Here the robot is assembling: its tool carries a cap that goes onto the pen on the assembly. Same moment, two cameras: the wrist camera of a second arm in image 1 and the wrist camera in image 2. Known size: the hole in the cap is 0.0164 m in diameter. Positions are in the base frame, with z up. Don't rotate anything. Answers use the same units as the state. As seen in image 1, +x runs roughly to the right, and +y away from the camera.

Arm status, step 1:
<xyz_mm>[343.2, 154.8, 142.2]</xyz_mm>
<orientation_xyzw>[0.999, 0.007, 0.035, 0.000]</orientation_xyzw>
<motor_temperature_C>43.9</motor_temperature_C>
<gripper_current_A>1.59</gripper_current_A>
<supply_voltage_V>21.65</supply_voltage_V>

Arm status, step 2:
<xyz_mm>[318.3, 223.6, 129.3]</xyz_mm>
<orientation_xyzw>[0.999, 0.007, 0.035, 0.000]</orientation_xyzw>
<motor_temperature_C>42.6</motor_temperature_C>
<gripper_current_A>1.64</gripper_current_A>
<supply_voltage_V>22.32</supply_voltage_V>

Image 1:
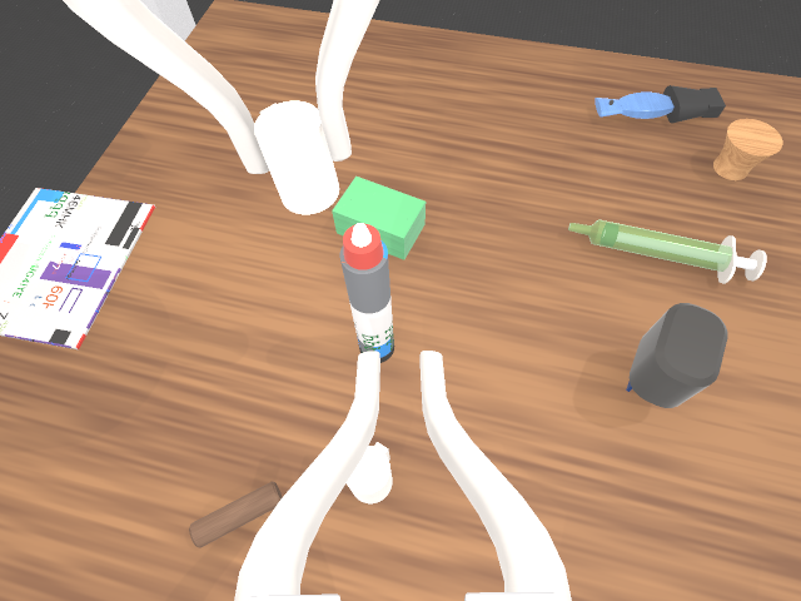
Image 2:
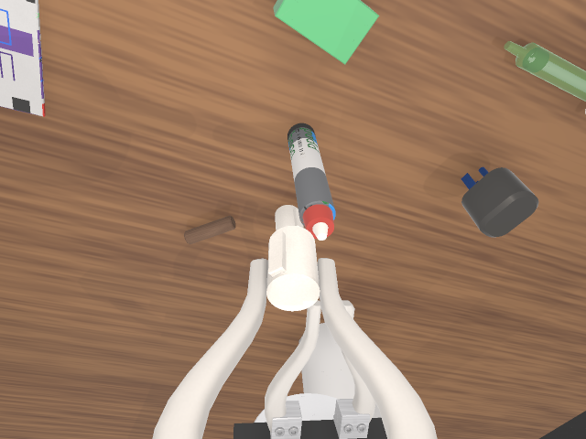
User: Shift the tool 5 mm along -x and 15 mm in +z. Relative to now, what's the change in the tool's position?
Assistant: [-5.0, 0.0, 15.0]
